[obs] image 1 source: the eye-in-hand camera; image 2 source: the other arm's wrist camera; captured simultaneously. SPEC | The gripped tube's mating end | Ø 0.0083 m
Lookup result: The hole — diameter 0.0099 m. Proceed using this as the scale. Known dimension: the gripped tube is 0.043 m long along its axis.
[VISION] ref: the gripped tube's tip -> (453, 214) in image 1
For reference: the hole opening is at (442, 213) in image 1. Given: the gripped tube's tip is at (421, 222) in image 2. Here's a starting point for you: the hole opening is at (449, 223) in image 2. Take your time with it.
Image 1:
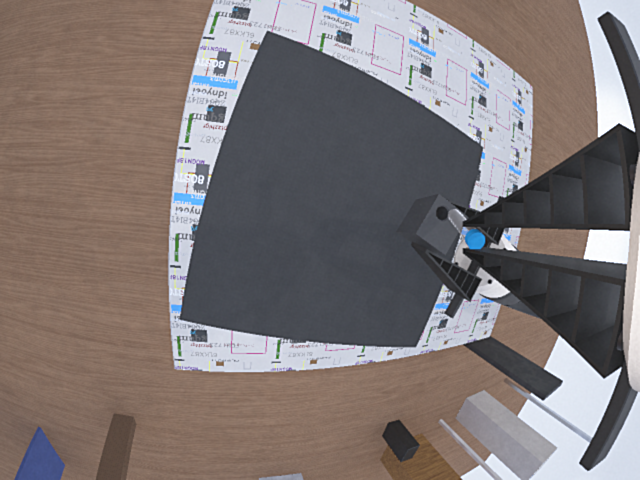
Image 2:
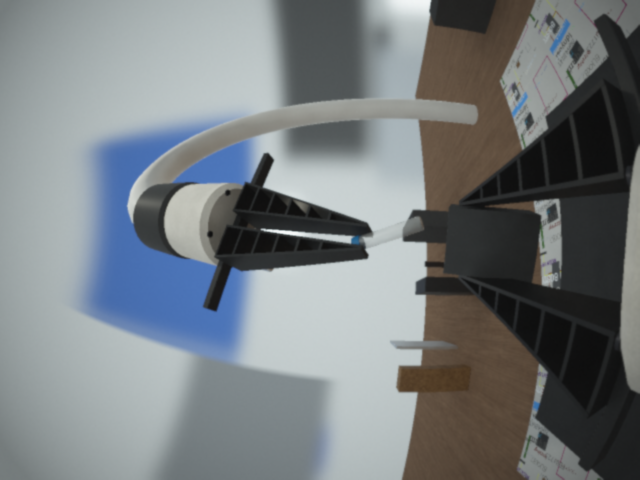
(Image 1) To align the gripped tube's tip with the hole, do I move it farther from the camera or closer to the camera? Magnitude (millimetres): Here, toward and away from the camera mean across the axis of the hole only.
0 mm
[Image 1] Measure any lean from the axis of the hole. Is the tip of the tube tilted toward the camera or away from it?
away
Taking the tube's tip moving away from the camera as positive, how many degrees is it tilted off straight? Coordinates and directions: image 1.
12°
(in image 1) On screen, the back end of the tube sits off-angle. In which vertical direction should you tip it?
Up
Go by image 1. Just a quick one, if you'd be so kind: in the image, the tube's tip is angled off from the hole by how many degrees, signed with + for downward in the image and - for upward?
-19°
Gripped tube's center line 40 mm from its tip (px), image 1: (474, 239)
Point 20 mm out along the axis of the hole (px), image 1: (455, 212)
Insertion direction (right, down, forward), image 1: [-0.01, -0.02, 1.00]
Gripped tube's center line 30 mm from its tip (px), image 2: (373, 239)
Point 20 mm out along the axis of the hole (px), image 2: (414, 220)
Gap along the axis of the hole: 16 mm
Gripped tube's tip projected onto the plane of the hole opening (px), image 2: (449, 225)
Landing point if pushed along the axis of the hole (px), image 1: (443, 215)
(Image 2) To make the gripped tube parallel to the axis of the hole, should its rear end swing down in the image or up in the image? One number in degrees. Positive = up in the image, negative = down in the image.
23
